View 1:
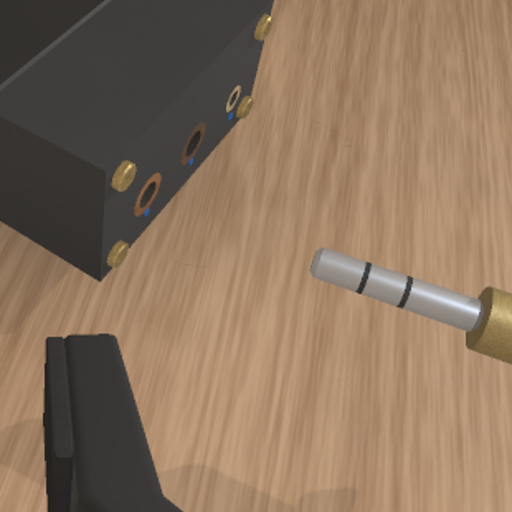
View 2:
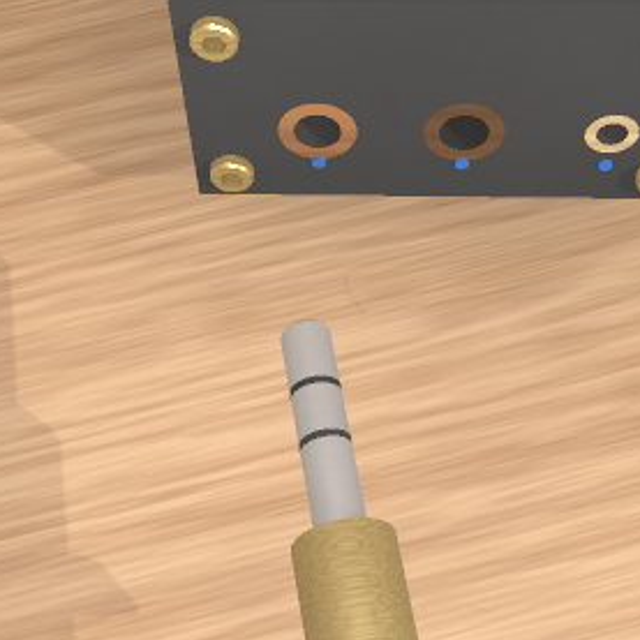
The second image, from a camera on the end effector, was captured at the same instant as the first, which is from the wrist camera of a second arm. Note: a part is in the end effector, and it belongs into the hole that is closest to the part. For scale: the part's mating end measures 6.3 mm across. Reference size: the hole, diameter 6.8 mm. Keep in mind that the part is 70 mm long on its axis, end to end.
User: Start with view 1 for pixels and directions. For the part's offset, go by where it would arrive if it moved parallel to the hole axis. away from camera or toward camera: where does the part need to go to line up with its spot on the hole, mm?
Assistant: away from camera, 4.5 mm
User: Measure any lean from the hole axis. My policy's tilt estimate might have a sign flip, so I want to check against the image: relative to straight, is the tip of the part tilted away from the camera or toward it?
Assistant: The tip is tilted toward the camera.
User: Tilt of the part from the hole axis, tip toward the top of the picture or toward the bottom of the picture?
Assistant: Down
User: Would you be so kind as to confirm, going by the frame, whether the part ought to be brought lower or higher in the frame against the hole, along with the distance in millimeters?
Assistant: Lower, 3.8 mm
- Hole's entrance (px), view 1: (147, 194)
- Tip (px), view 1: (313, 260)
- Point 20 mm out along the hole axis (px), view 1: (226, 236)
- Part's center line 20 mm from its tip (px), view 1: (420, 297)
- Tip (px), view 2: (304, 330)
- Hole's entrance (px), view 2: (317, 131)
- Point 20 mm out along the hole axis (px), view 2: (311, 243)
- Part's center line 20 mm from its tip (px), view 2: (329, 467)
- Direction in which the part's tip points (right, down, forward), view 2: [-0.16, -0.86, 0.48]
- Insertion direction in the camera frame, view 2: [0.04, -0.88, 0.48]
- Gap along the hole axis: 38.1 mm
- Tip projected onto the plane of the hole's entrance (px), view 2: (316, 102)
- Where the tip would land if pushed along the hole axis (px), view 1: (150, 177)
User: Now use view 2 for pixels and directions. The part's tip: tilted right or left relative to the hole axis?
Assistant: Left
